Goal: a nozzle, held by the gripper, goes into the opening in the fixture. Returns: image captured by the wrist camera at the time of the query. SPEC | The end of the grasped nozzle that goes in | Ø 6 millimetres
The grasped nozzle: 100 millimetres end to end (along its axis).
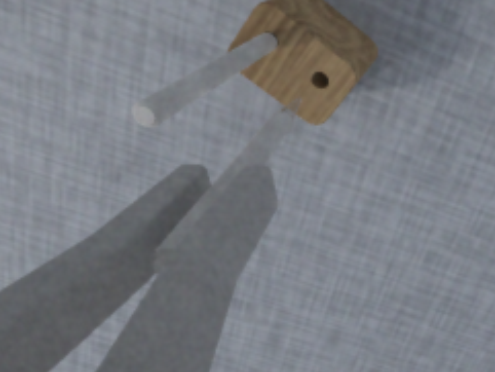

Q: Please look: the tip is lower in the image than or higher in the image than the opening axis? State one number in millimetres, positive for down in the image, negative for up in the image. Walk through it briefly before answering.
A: Tip at [299, 98], opening at [320, 80]
Gap along the axis ≈ 21.1 mm
Pushed straight in, it lands at [318, 80]
Its miss has a component of 0.1 px down in the image
Scale that way ≈ 2.56 px/mm
Offset = 0.1 / 2.56 = 0.0 mm
Answer: 0.0

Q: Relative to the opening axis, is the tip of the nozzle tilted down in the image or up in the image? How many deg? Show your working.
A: Tip at [299, 98]
50 mm back along its center line: [255, 155]
If it were straight, that would be at [235, 161]
The difference has a component of 5.4 px up in the image
At about 3.52 px/mm, that's 5.4 / 3.52 = 1.5 mm
Its back end leans asin(1.5 / 50) = 2° that way, so its tip points down in the image
Answer: down, 2°

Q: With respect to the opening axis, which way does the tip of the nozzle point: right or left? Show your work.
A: Tip at [299, 98]
50 mm back along its center line: [255, 155]
If it were straight, that would be at [235, 161]
The difference has a component of 19.9 px right
At about 3.76 px/mm, that's 19.9 / 3.76 = 5.3 mm
Its back end leans asin(5.3 / 50) = 6° that way, so its tip points left
Answer: left

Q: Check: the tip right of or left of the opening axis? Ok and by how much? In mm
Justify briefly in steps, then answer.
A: Tip at [299, 98], opening at [320, 80]
Gap along the axis ≈ 21.1 mm
Pushed straight in, it lands at [318, 80]
Its miss has a component of 1.6 px left
Scale that way ≈ 2.59 px/mm
Offset = 1.6 / 2.59 = 0.6 mm
Answer: left, 0.6 mm
